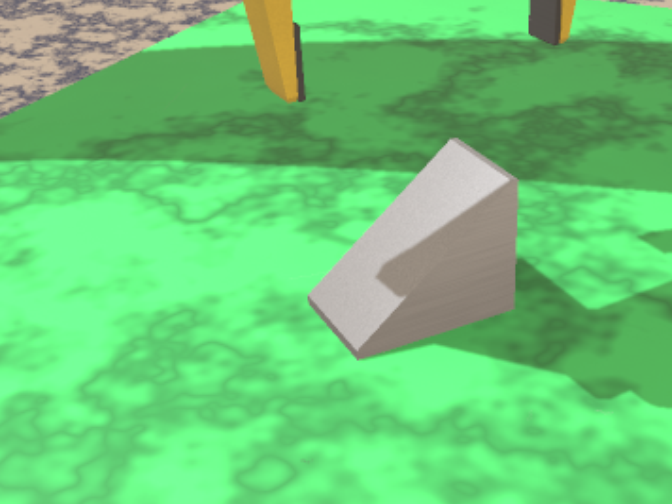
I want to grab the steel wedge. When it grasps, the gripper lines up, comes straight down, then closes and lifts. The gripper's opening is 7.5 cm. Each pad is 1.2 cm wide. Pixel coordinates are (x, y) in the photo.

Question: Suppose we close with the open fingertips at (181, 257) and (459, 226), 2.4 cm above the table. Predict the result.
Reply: A finger hits the steel wedge on the way in.
